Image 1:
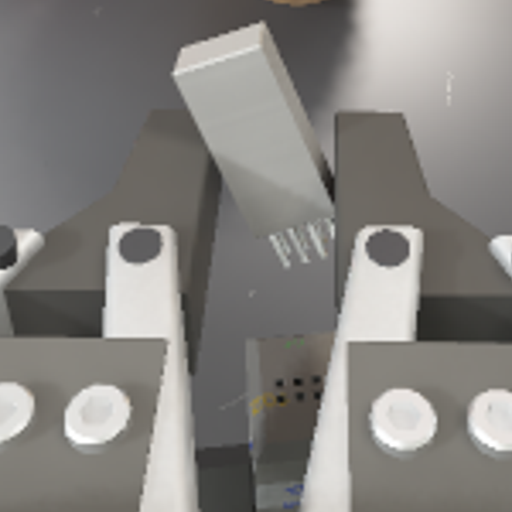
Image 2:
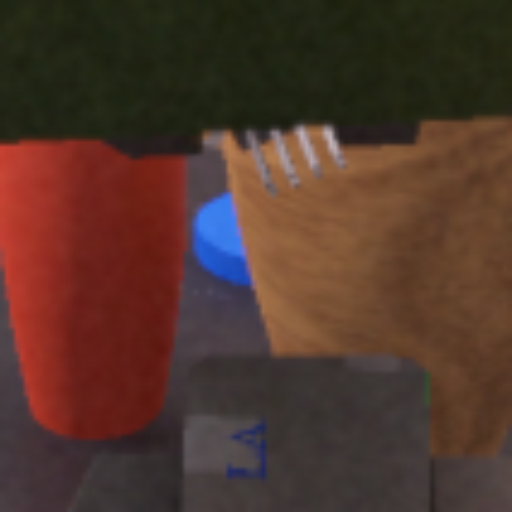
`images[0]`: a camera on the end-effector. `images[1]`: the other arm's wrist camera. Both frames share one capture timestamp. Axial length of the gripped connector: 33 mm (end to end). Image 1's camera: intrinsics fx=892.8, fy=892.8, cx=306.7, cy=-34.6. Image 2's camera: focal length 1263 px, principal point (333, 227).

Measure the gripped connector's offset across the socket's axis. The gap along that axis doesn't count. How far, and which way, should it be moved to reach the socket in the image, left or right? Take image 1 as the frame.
0.7 mm left
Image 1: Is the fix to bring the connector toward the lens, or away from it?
Toward the lens, 4.0 mm.
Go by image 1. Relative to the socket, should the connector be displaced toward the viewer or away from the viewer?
Toward the viewer
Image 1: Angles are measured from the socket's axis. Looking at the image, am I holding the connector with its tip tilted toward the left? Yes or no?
No
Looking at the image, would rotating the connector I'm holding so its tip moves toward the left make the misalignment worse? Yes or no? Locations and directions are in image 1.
No
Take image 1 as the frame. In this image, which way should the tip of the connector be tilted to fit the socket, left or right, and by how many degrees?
Left, 21 degrees
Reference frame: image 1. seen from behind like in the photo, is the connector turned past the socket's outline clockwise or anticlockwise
clockwise
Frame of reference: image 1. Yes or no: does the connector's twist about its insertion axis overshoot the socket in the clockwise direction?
Yes
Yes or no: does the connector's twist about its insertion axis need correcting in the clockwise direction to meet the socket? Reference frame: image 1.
No
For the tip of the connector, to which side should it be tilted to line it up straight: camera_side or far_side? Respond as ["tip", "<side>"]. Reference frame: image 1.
["tip", "far_side"]
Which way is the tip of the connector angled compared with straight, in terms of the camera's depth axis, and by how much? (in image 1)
Toward the camera, 2°
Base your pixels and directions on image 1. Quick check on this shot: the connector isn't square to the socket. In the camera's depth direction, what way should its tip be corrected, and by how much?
Away from the camera, 2°
